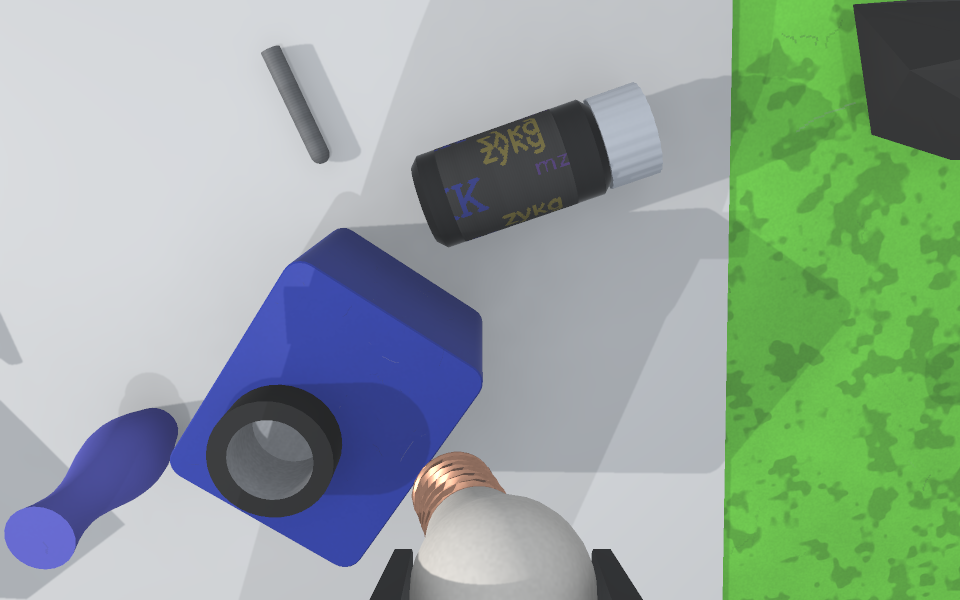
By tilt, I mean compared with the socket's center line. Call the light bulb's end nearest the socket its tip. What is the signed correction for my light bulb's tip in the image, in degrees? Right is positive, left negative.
13°

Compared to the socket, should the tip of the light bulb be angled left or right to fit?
Right.

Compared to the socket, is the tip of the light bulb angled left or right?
Left.

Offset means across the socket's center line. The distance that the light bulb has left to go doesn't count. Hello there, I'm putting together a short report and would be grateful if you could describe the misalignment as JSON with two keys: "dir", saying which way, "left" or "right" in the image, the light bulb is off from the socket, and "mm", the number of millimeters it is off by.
{"dir": "right", "mm": 37}

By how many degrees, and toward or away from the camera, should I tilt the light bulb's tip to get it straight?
8 degrees, toward the camera.

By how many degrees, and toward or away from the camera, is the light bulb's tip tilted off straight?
8 degrees, away from the camera.
